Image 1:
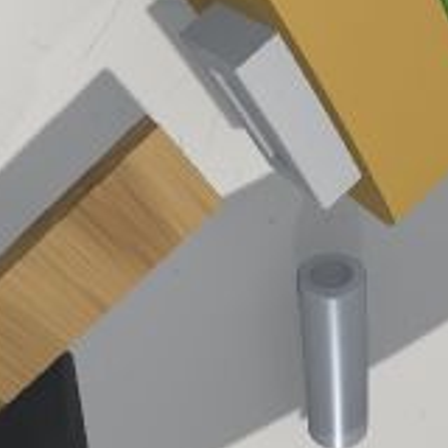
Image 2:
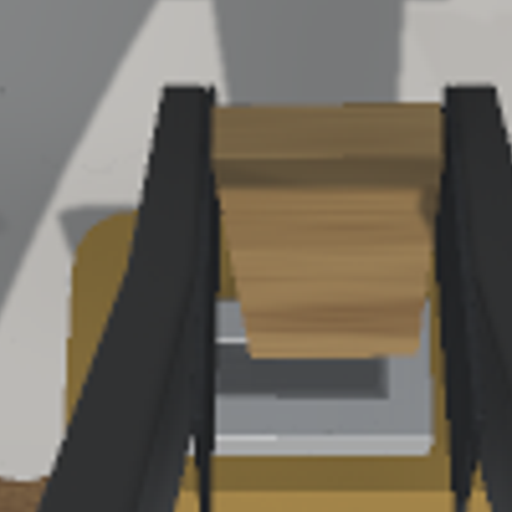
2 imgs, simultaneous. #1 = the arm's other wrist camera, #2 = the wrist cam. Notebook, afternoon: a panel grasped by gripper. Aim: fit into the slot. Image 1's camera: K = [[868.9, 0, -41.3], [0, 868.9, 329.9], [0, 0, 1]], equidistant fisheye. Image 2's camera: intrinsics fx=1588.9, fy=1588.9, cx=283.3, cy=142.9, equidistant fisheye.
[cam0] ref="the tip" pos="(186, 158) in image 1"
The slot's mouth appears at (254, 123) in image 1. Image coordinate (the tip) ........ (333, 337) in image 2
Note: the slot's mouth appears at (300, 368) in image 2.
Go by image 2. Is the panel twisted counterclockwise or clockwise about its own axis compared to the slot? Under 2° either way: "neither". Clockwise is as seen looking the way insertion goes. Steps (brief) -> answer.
Across its tip, its midline runs from (250, 338) to (416, 336)
Matched to the slot, that would run from (250, 338) to (416, 336)
So it's rolled about 0°
Final answer: neither

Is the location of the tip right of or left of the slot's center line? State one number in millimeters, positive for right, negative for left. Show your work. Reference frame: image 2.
Tip at (333, 337), slot at (300, 368)
Gap along the axis ≈ 13.6 mm
Pushed straight in, it lands at (330, 368)
Its miss has a component of 30.6 px right
Scale that way ≈ 7.36 px/mm
Offset = 30.6 / 7.36 = 4.2 mm
Final answer: 4.2

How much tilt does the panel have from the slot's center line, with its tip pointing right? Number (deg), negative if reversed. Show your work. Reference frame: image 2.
Tip at (333, 337)
50 mm back along its center line: (328, 180)
If it were straight, that would be at (348, 181)
The difference has a component of 19.7 px left
At about 10.12 px/mm, that's 19.7 / 10.12 = 1.9 mm
Its tail end leans asin(1.9 / 50) = 2° that way, so its tip points right
Final answer: 2
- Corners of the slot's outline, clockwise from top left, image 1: (211, 70), (233, 85), (293, 174), (271, 157)
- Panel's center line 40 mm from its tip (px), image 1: (22, 314)
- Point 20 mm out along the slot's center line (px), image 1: (171, 197)
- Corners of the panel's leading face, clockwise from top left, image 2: (250, 318), (416, 316), (417, 356), (250, 359)
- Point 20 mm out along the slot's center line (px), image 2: (301, 321)
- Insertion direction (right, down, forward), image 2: [0.00, 0.42, 0.91]
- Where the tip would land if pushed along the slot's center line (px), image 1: (243, 107)

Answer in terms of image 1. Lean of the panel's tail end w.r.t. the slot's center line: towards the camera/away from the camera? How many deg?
Away, 1°
